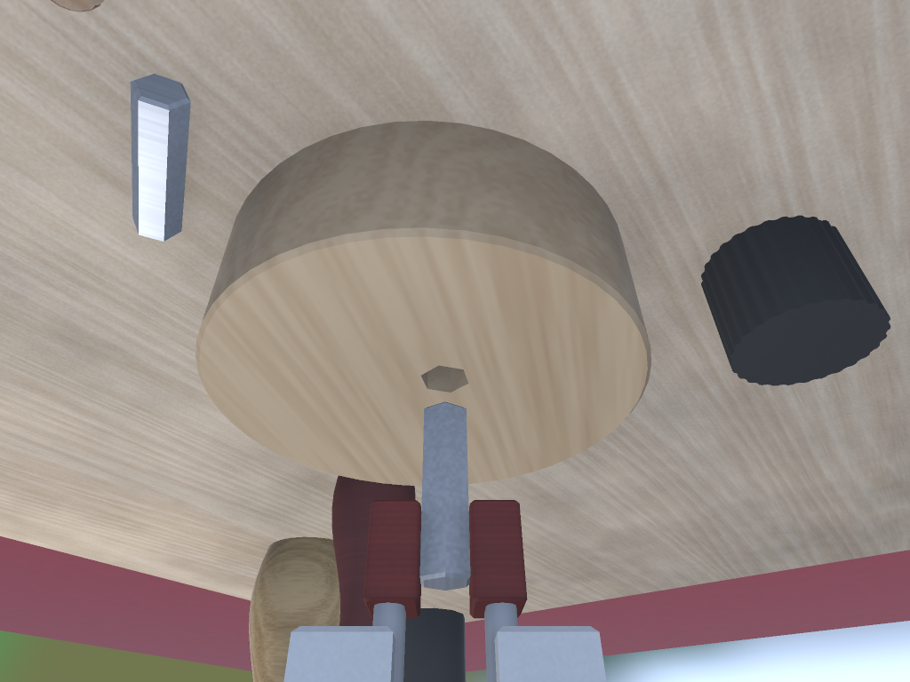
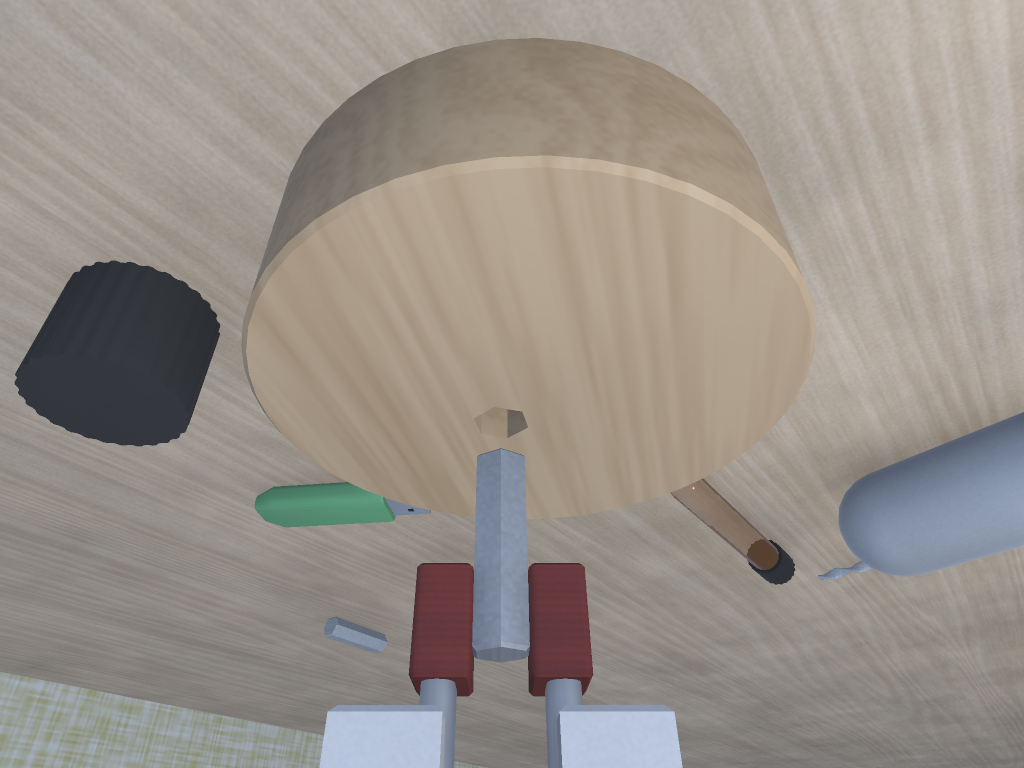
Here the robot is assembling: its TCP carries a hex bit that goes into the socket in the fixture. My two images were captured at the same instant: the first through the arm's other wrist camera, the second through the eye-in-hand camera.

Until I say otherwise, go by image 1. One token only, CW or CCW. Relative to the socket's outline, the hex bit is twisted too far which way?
CW
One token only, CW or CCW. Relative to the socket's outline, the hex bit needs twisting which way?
CCW
